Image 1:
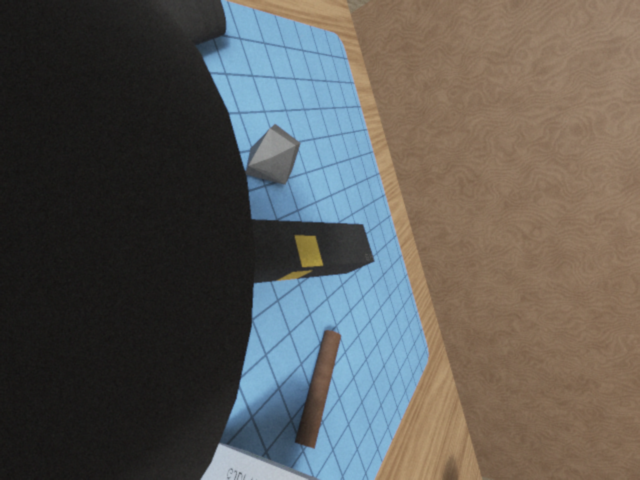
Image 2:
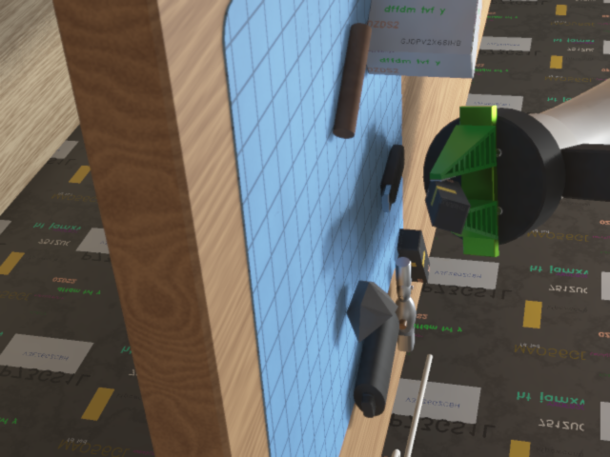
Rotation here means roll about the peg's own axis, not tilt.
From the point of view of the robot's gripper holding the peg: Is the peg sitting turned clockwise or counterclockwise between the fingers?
counterclockwise
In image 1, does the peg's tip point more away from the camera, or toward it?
away
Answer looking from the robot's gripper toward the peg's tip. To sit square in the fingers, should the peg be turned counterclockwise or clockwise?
clockwise
